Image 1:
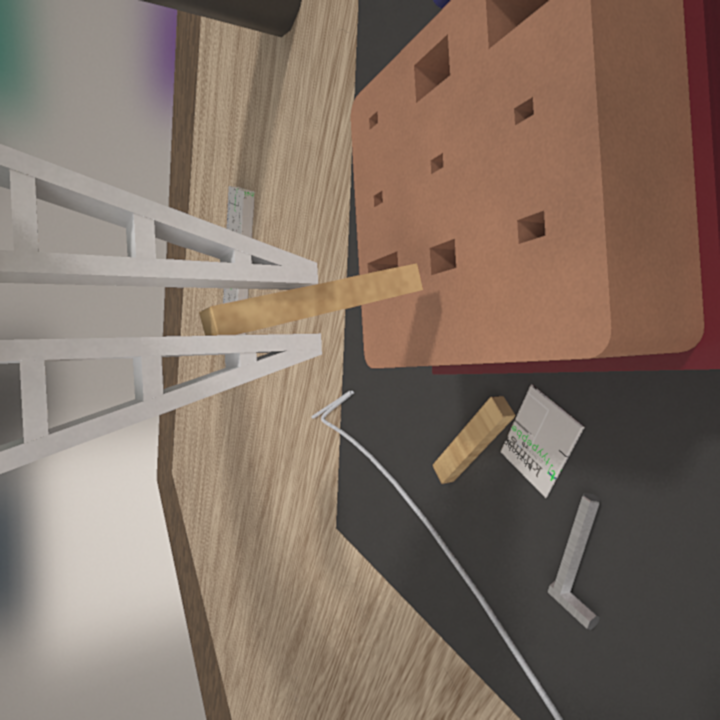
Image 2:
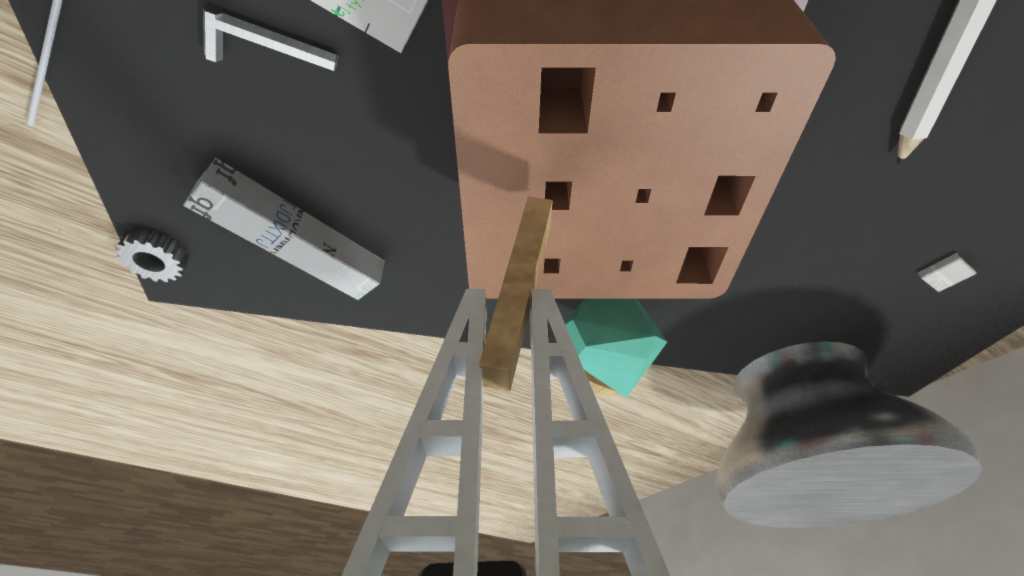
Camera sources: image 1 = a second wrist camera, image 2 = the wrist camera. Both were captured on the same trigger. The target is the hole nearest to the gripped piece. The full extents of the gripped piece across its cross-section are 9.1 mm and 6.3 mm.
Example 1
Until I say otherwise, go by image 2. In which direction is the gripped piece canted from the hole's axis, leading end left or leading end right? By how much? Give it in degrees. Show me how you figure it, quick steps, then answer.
Leading end at x=539, y=210
30 mm back along its center line: x=515, y=302
If it were straight, that would be at x=543, y=302
The difference has a component of 28.5 px left
At about 4.5 px/mm, that's 28.5 / 4.5 = 6.3 mm
Its back end leans asin(6.3 / 30) = 12° that way, so its leading end points right
=> Right, 12°

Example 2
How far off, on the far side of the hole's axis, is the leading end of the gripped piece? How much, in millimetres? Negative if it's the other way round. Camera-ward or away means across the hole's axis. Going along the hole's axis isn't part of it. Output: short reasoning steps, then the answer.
Image 2: leading end at x=539, y=210, hole at x=557, y=196
Image 1: leading end at x=409, y=279, hole at x=442, y=257
Let g be the gap along the axis, d the offset away from image 2's camera, and s the offset to the right in image 2
s ≈ -5.0 mm
In image 2 it looks 3.3 mm out along the axis: 0.65 g + 0.76 d + 0.02 s = 3.3
In image 1 it looks 7.5 mm out along the axis: 0.79 g - 0.58 d + 0.21 s = 7.5
Solving: g = 8.7 mm, d = -2.9 mm
=> -2.9

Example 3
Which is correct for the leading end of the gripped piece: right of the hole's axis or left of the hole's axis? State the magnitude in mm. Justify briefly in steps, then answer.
Leading end at x=539, y=210, hole at x=557, y=196
Gap along the axis ≈ 8.7 mm
Pushed straight in, it lands at x=538, y=189
Its miss has a component of 18.8 px left
Scale that way ≈ 3.73 px/mm
Offset = 18.8 / 3.73 = 5.0 mm
=> Left, 5.0 mm
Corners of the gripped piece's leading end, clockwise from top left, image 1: x=395, y=270, x=417, y=263, x=423, y=289, x=401, y=295
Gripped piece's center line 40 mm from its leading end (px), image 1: x=254, y=314
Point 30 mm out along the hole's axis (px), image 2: x=564, y=279
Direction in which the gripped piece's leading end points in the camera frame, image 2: [0.21, -0.77, 0.61]
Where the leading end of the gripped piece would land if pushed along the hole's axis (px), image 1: x=437, y=280

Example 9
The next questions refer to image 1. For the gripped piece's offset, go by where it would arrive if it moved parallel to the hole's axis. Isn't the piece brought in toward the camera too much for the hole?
No

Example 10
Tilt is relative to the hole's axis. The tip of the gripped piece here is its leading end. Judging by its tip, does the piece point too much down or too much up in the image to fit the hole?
up

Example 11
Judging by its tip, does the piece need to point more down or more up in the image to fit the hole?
down
